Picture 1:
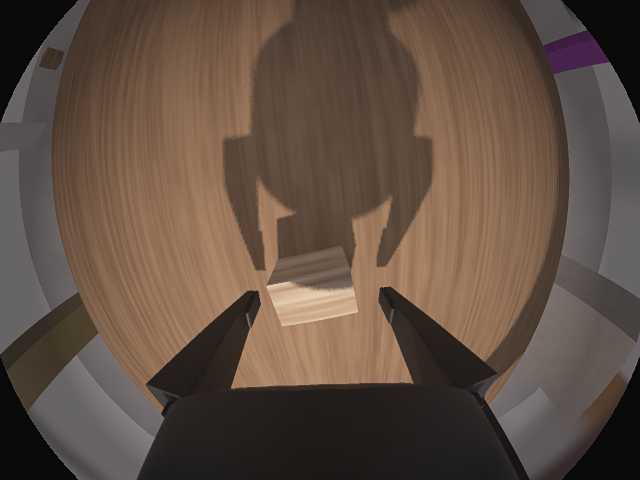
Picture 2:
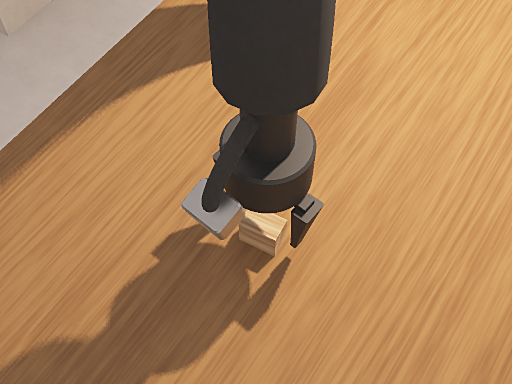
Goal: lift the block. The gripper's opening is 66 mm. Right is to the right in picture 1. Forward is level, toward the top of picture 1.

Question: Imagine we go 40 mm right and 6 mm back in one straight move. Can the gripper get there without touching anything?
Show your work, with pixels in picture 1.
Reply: Path of the gripper's tip: (319, 297) to (389, 302)
Height above the table: 18 mm to 18 mm
After 13 mm, a finger hits the block at (276, 309).
Answer: No.
